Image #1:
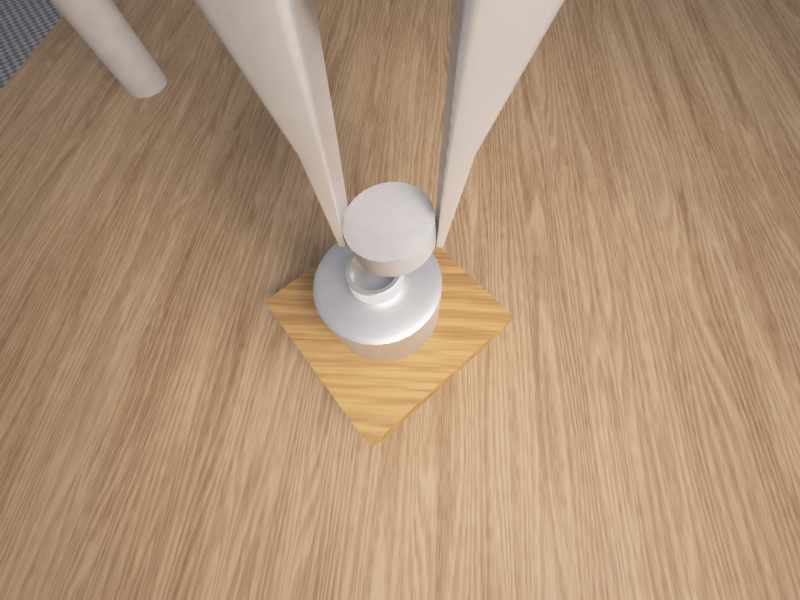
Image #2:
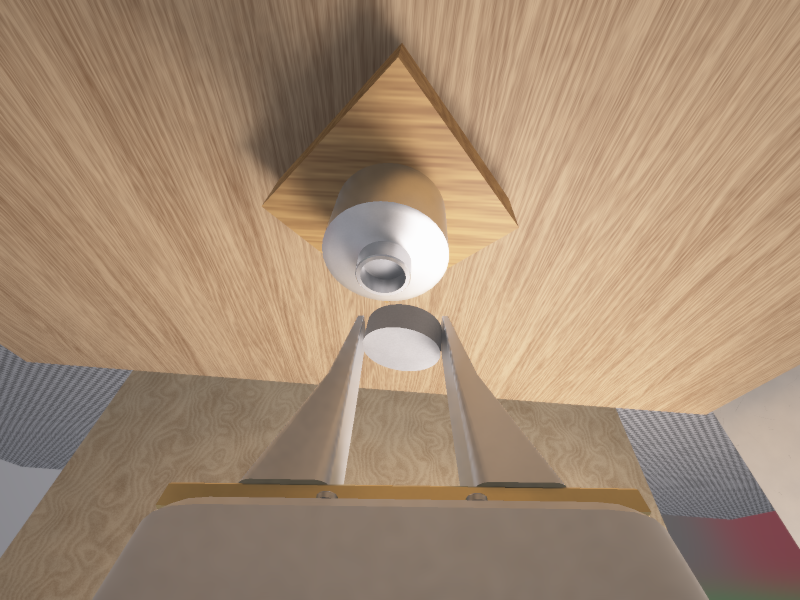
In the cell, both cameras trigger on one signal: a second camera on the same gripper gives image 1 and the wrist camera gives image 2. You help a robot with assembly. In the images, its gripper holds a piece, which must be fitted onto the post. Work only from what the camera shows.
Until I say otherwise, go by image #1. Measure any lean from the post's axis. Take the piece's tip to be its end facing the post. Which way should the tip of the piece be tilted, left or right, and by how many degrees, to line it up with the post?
Left, 5 degrees

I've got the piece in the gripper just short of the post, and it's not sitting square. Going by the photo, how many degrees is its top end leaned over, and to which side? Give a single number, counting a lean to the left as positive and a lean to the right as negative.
5°

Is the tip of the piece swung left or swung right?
It's swung right.

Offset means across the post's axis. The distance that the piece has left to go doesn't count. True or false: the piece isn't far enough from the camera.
True

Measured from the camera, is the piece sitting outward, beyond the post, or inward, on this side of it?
Inward

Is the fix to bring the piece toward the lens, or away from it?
Away from the lens, 5.9 mm.

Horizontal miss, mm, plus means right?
12.0 mm

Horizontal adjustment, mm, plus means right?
-12.0 mm

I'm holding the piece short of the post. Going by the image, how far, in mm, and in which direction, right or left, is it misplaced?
12.0 mm, right
